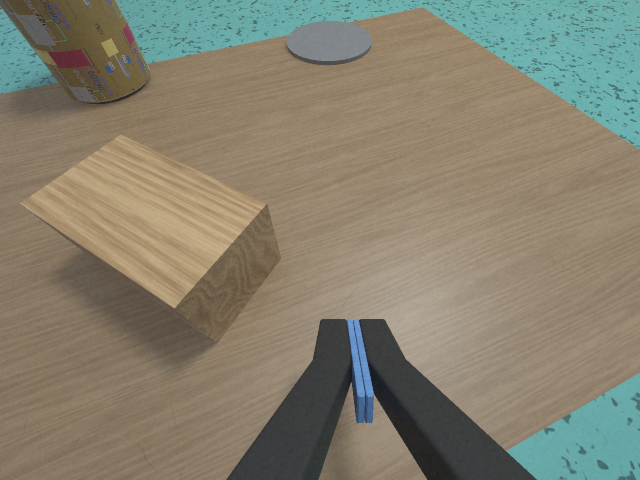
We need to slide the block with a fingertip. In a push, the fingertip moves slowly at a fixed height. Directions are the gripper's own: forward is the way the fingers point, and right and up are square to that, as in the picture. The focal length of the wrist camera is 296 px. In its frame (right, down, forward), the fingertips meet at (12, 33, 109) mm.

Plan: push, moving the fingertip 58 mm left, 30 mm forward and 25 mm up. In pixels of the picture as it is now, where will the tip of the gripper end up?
(217, 242)

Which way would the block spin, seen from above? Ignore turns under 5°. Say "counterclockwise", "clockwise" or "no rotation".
no rotation
